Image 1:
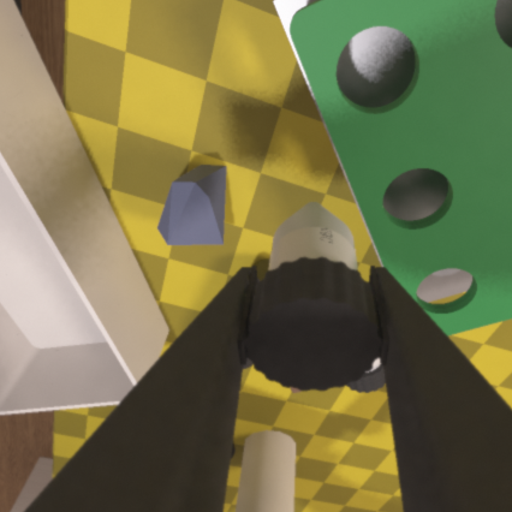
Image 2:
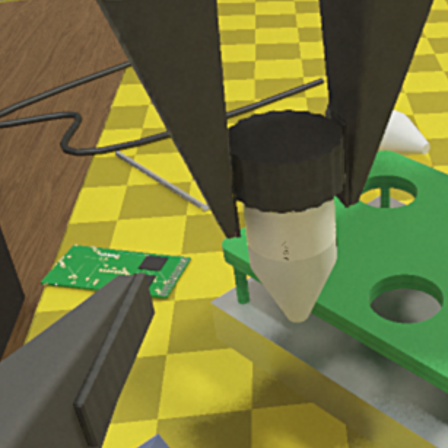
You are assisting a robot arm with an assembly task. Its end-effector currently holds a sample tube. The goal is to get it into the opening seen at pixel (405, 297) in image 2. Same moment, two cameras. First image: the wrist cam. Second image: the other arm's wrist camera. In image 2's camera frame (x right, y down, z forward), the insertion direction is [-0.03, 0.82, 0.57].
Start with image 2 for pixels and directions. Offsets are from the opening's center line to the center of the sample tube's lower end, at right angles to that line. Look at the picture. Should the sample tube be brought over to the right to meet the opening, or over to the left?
right
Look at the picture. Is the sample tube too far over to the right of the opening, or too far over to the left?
left
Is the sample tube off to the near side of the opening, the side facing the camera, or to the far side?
near
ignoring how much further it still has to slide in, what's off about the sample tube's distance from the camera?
it's too close
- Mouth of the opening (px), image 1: (417,200)
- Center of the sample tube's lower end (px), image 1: (313,209)
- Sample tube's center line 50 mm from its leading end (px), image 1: (313,303)
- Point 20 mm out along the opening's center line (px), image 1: (429,228)
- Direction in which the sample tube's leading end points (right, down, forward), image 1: [0.00, -0.56, 0.83]
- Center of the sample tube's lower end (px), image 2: (298,315)
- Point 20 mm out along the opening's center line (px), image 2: (407,252)
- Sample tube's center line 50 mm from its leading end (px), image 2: (287,183)
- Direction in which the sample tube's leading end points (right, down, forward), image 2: [-0.03, 0.82, 0.57]
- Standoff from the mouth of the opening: 7.8 mm
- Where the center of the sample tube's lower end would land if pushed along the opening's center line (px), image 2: (299,333)
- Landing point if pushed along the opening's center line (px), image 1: (313,199)
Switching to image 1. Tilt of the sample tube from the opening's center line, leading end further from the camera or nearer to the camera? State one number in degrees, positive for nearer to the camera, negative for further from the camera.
0
